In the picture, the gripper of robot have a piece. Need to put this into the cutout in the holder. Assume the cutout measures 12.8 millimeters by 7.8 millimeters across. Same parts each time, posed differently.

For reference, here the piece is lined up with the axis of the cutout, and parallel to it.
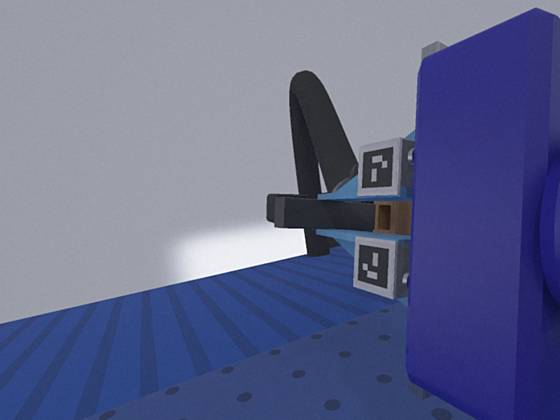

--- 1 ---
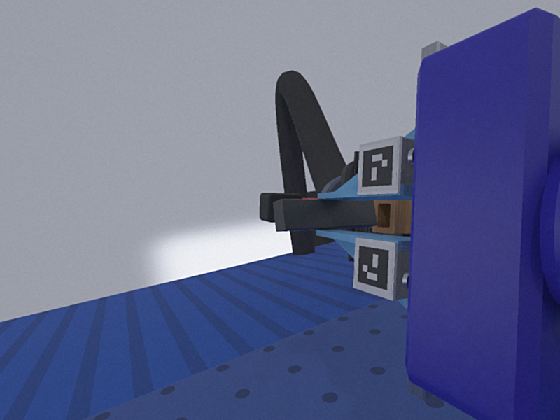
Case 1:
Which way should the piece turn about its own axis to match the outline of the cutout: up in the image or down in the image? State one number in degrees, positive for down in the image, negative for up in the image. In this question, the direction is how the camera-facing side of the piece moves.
12
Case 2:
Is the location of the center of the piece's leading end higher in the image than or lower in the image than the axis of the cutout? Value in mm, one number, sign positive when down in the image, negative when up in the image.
-0.4
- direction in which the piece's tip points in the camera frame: [0.86, -0.01, 0.51]
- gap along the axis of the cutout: 16.6 mm

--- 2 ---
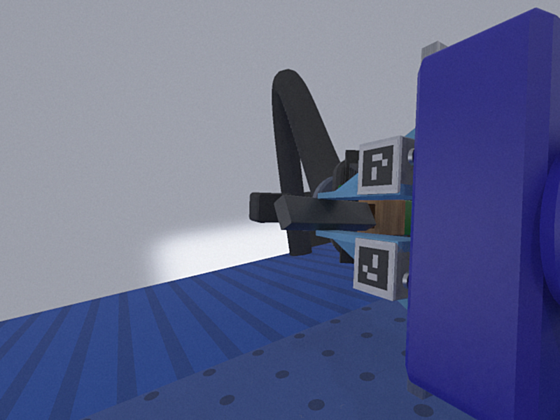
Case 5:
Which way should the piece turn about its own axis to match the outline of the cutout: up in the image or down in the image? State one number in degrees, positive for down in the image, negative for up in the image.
29
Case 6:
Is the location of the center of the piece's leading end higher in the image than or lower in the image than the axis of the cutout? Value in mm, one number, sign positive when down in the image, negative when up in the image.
0.4
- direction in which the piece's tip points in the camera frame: [0.81, 0.05, 0.58]
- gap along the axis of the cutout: 3.8 mm

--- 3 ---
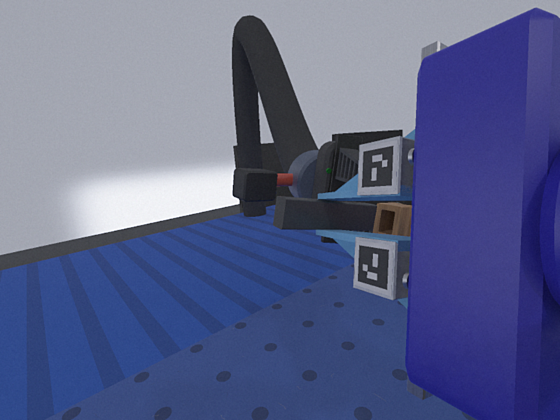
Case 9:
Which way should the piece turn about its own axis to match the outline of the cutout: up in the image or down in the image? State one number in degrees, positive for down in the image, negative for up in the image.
-2
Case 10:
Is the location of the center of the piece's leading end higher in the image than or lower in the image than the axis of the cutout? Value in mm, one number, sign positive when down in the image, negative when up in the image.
-3.8
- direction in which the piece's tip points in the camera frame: [0.86, 0.04, 0.51]
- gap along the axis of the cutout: 21.1 mm

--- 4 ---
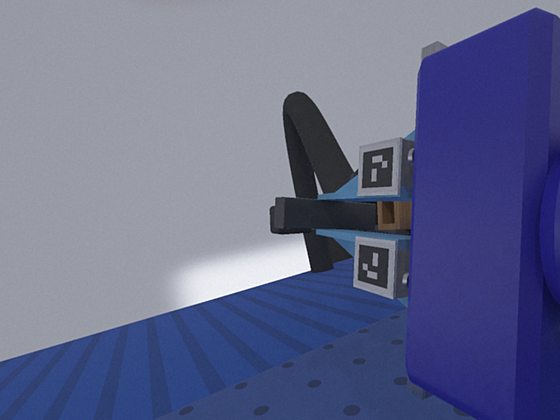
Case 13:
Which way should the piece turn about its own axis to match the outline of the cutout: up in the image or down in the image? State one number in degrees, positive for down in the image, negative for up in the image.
-6
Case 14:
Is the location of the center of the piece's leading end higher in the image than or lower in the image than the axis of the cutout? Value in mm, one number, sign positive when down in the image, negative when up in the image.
2.8
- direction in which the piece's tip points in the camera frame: [0.86, 0.04, 0.51]
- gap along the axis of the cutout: 16.8 mm
